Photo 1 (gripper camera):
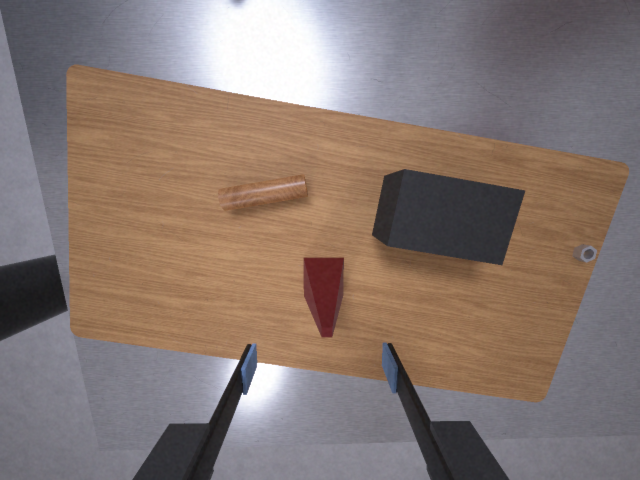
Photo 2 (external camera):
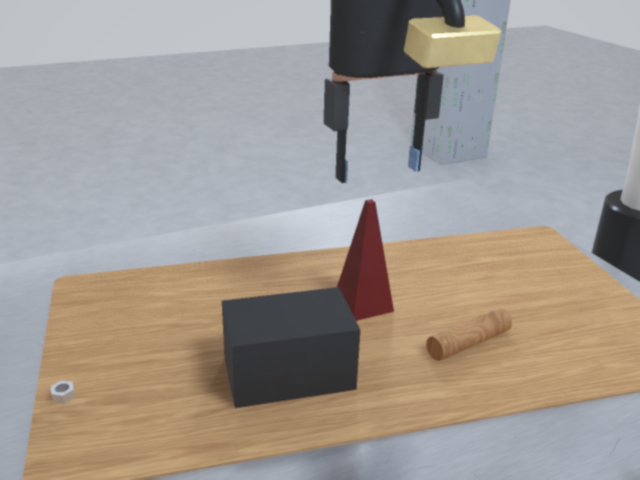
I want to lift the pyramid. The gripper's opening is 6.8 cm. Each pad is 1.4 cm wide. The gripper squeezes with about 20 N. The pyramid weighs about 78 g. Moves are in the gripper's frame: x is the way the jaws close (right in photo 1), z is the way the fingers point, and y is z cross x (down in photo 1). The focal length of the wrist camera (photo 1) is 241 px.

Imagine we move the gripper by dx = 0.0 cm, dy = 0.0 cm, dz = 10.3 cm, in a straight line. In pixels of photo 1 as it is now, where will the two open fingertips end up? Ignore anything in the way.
(284, 286) and (354, 285)

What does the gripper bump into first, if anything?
Nothing

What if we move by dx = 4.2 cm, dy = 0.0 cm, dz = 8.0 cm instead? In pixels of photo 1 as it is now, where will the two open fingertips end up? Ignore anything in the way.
(328, 295) and (406, 295)

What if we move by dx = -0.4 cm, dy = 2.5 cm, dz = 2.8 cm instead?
(263, 361) and (363, 360)

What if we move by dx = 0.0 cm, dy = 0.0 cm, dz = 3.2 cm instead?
(269, 324) and (369, 323)

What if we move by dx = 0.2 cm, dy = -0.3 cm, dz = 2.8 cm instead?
(270, 323) and (374, 323)

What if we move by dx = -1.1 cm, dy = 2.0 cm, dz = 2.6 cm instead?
(252, 357) and (354, 356)

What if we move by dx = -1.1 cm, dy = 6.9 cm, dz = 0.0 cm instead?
(245, 459) and (359, 457)

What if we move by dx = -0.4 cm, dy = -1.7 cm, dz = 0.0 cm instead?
(248, 326) and (375, 325)

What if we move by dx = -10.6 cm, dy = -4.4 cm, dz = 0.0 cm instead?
(44, 277) and (177, 276)
